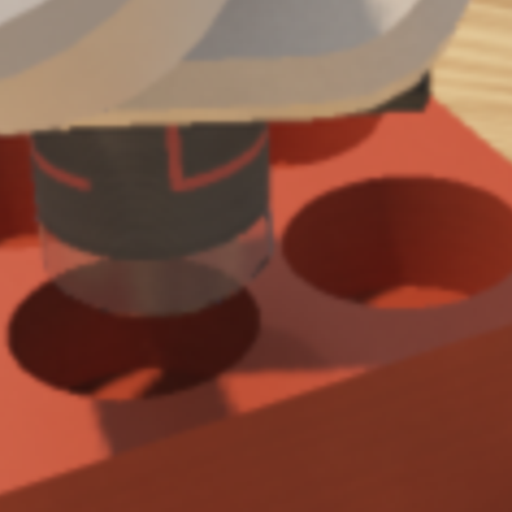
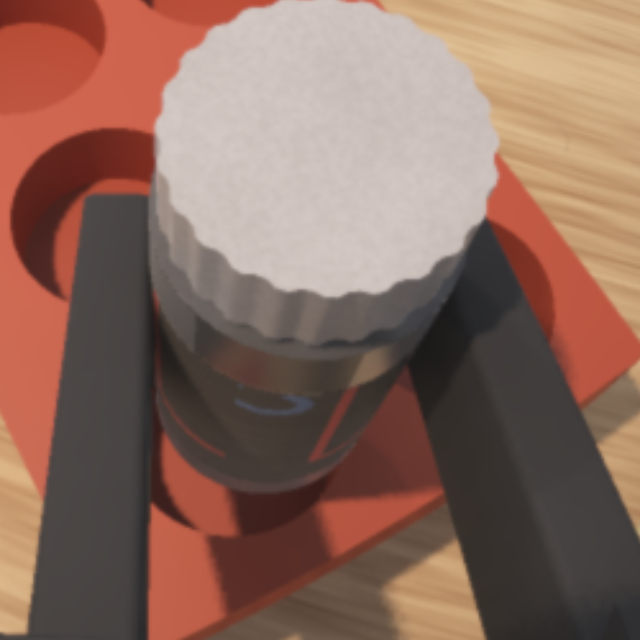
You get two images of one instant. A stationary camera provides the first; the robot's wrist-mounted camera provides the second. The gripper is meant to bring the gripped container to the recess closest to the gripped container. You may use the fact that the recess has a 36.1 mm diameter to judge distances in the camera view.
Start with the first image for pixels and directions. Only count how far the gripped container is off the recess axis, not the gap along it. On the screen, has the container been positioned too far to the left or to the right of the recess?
It has been positioned too far to the right.
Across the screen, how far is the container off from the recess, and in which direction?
4.3 mm to the right
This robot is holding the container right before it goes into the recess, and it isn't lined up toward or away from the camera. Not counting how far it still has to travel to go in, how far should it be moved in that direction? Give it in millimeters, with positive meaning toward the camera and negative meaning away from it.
+2.7 mm
